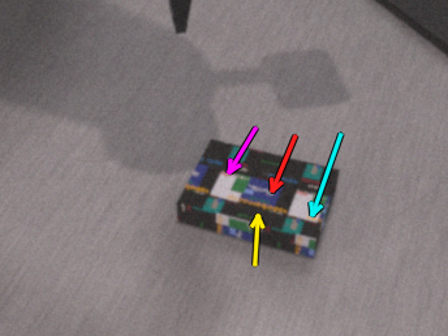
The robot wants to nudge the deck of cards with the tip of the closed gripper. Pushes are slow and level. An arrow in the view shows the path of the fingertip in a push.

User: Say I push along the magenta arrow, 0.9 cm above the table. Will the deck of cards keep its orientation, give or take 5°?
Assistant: No
